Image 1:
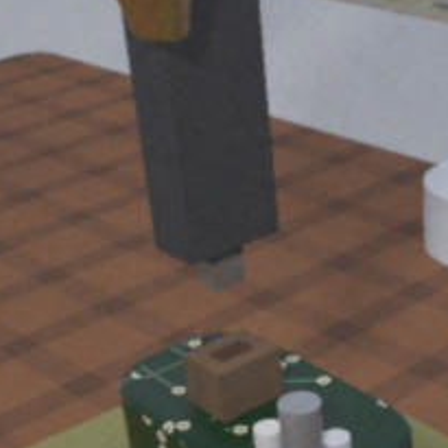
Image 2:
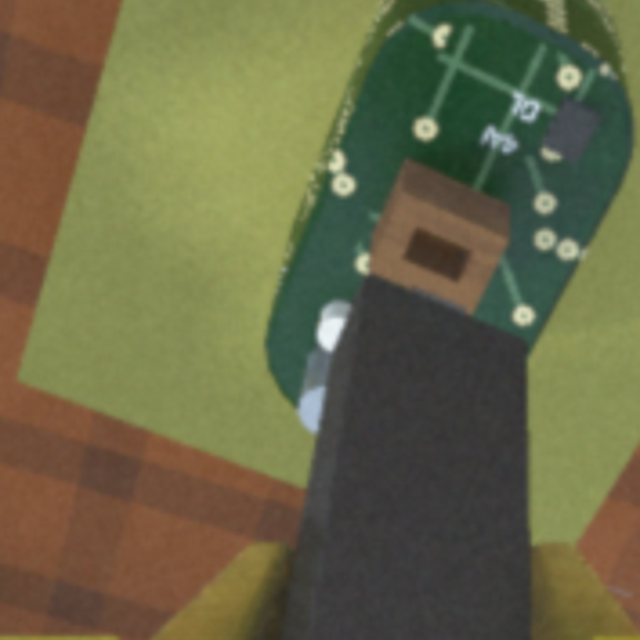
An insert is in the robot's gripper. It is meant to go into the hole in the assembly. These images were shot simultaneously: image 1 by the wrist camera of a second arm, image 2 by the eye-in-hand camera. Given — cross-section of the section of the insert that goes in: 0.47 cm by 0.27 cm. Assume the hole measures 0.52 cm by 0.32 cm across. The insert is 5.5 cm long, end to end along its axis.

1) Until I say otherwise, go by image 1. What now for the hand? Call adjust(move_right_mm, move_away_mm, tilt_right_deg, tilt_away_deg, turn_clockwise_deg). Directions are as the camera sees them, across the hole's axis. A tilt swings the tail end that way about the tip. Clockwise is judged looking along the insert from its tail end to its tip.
adjust(0.0, 0.1, 0, 0, 0)
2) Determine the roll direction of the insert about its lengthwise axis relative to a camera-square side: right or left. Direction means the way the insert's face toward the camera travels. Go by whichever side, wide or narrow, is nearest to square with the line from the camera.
Right
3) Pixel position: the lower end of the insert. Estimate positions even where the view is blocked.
(223, 283)
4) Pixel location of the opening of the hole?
(231, 351)
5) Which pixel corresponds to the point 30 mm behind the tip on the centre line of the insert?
(193, 30)
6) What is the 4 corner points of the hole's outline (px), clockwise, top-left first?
(206, 354), (240, 339), (255, 348), (222, 363)
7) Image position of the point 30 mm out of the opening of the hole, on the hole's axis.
(204, 116)
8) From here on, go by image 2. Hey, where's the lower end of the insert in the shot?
(432, 309)
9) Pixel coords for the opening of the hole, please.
(437, 255)
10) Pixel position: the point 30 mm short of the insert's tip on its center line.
(413, 538)
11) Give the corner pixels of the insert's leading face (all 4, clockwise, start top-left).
(411, 283), (467, 307), (453, 335), (398, 312)
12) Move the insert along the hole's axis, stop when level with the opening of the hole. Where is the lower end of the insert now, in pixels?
(436, 255)
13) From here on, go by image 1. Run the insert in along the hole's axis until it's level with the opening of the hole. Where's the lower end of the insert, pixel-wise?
(230, 351)
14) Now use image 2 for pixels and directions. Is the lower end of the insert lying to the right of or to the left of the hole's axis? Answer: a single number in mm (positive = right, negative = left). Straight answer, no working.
0
